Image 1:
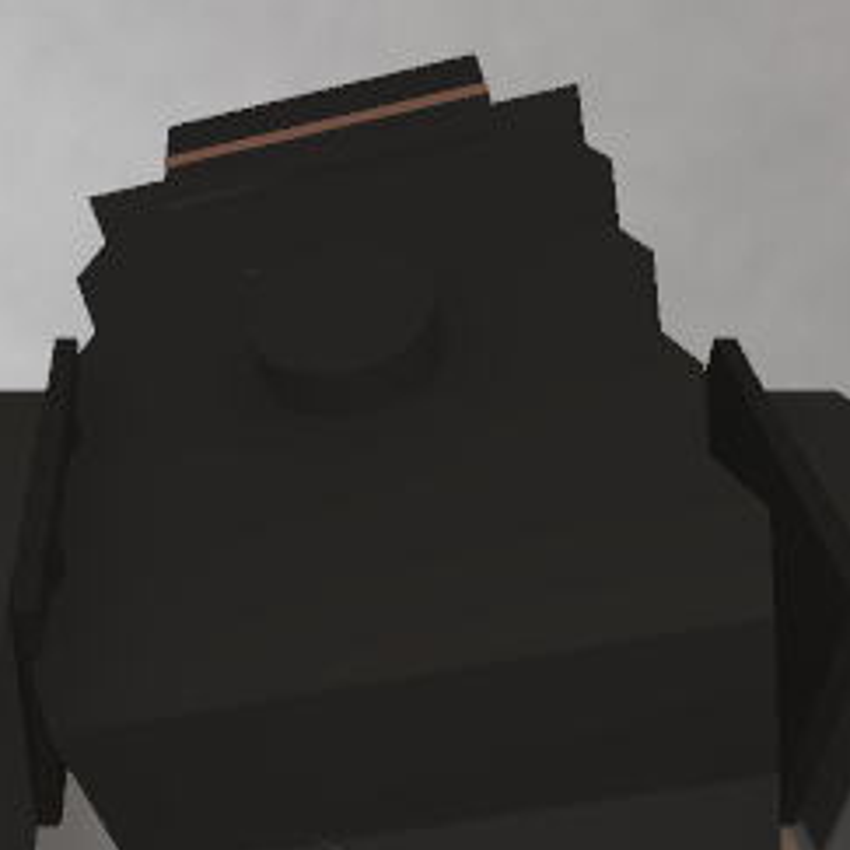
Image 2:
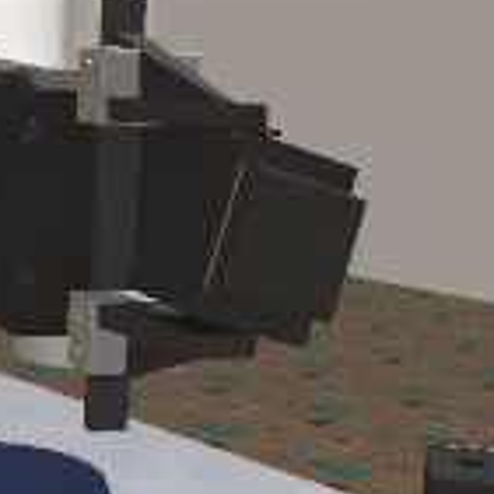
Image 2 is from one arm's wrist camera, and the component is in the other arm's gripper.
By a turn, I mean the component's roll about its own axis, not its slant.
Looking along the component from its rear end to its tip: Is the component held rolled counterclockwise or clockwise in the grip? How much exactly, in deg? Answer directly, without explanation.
counterclockwise, 15°

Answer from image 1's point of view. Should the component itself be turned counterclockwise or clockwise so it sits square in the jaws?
clockwise

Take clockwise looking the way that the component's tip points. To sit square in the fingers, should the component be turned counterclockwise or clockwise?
clockwise
